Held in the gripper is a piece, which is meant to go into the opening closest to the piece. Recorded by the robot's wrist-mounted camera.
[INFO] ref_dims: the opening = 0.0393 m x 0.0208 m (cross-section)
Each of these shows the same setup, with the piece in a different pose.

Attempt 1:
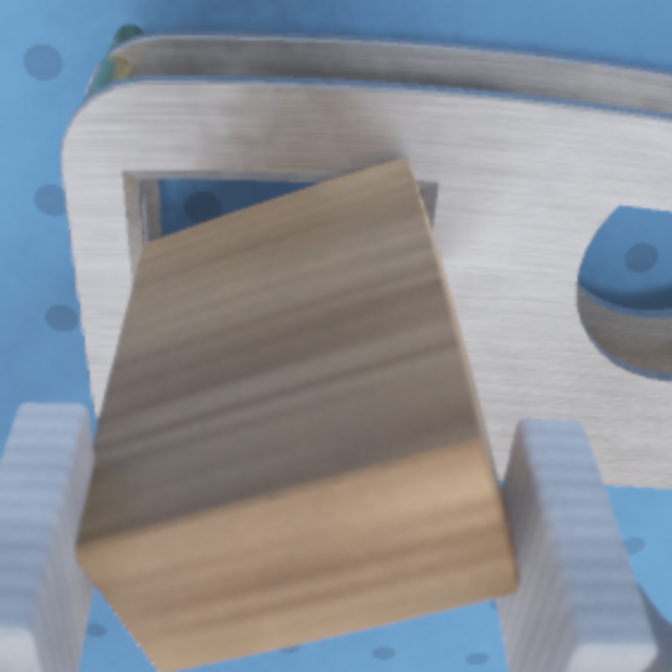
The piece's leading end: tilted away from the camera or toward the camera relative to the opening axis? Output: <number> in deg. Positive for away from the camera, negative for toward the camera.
5
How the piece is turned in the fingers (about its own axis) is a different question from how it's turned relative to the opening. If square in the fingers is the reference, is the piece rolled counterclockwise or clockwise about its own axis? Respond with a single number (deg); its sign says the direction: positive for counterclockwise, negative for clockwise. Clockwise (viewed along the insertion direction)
22
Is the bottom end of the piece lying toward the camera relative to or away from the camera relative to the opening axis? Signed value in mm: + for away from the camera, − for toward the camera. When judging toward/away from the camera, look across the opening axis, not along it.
-0.1
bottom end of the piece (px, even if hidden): (297, 258)
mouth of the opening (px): (278, 248)
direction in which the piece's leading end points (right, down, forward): [0.04, -0.69, 0.72]

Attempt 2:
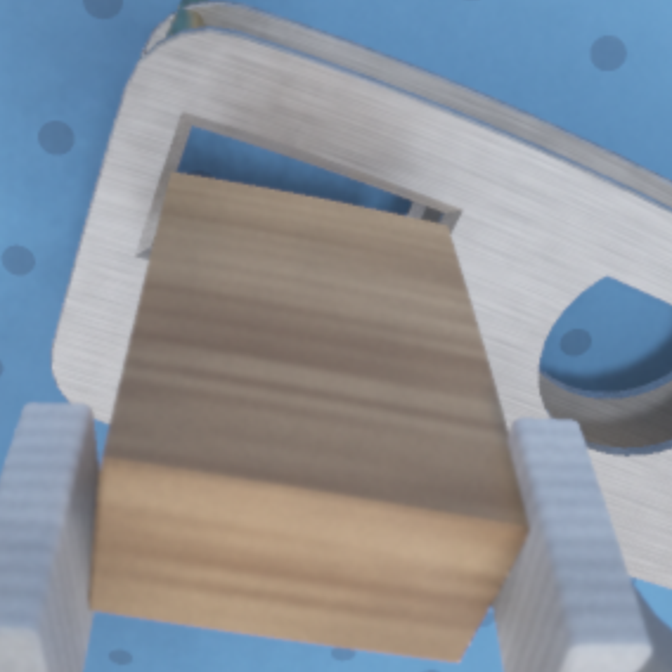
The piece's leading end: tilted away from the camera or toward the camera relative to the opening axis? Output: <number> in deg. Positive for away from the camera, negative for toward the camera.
0
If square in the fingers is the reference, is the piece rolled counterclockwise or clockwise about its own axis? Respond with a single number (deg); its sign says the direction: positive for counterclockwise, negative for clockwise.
-10
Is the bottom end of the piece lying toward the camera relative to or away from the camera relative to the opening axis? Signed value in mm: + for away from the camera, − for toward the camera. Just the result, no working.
0.0
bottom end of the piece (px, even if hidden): (296, 258)
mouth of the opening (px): (296, 230)
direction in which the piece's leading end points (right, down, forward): [0.04, -0.69, 0.72]

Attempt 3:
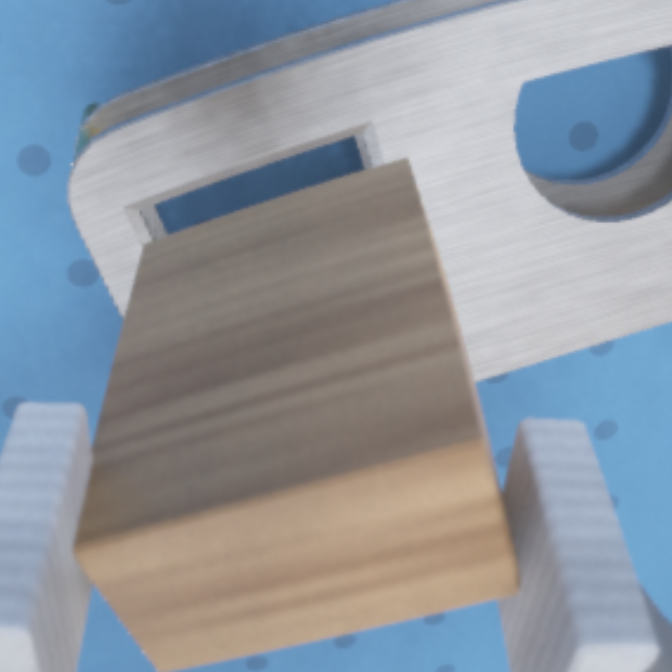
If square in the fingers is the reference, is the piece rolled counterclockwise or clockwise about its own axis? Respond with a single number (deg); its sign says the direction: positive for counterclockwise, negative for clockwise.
22
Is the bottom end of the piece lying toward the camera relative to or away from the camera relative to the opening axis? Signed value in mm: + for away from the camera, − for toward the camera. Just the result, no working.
-7.3
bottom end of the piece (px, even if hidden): (297, 258)
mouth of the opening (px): (270, 225)
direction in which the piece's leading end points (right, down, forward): [0.04, -0.69, 0.72]

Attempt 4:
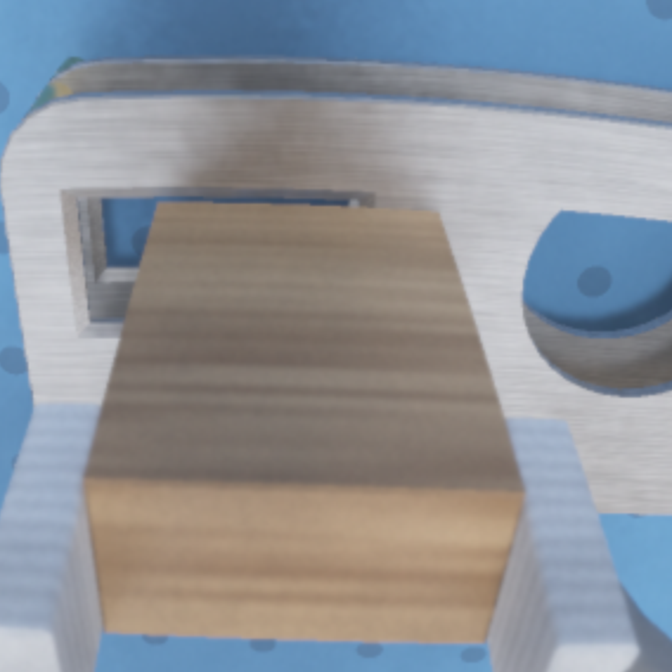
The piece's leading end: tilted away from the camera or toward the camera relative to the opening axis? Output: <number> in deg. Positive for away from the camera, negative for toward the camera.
2
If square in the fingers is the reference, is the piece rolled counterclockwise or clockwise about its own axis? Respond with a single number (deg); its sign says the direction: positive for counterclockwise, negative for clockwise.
0
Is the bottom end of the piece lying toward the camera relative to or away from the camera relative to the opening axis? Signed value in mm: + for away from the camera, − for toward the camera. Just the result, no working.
-0.7
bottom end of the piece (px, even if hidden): (296, 267)
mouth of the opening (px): (217, 266)
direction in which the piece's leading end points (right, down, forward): [0.04, -0.67, 0.74]

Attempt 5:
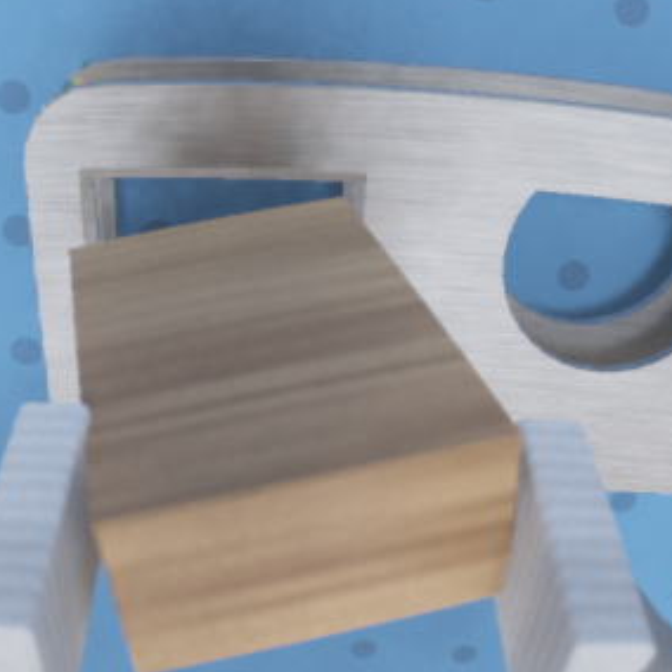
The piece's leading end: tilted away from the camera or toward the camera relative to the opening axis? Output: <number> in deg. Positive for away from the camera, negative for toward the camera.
2
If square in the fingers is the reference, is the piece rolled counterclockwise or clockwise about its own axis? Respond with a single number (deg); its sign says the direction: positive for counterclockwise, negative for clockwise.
8
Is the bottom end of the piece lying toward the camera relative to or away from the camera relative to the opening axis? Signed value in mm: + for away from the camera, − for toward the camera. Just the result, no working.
0.1
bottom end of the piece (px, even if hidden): (216, 283)
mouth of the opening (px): (221, 243)
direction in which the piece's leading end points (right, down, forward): [-0.17, -0.62, 0.76]

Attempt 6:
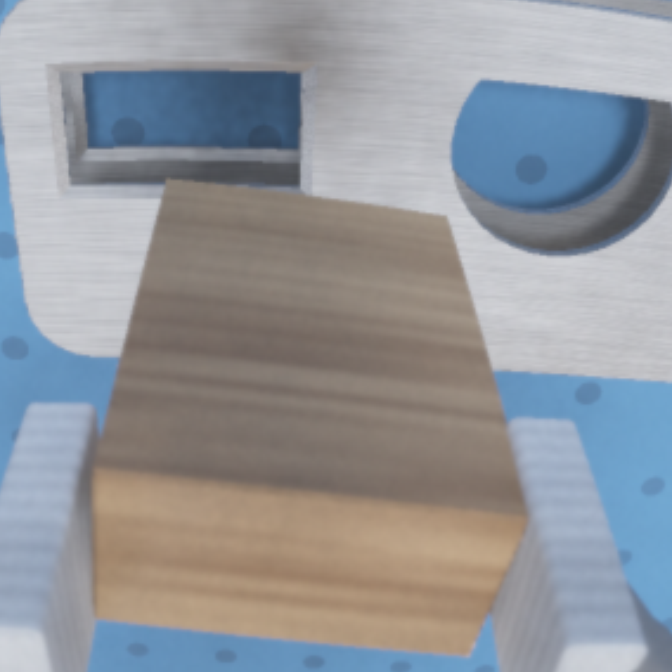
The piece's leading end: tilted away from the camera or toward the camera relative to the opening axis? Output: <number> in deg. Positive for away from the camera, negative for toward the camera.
0
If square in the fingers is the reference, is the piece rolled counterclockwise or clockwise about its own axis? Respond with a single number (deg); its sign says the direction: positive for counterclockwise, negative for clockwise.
-6
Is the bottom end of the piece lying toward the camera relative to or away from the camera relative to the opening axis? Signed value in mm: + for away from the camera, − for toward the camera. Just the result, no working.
5.4
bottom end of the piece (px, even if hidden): (298, 257)
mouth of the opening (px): (181, 131)
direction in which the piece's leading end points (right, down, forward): [0.05, -0.69, 0.72]
